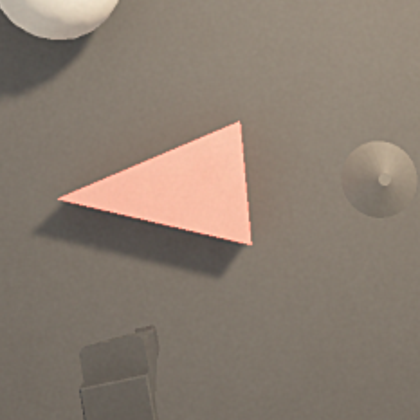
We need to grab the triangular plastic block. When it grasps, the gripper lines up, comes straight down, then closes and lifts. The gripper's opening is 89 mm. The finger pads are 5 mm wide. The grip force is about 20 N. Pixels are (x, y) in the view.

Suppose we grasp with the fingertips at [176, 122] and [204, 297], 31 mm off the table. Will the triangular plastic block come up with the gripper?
No
